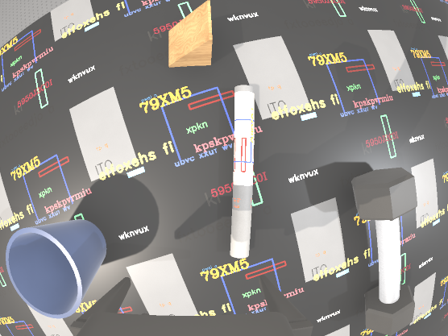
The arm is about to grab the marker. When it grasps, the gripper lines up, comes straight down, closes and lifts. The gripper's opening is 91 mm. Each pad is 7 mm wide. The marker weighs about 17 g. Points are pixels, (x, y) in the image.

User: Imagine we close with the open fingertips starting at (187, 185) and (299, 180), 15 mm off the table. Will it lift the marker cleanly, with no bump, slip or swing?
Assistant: No
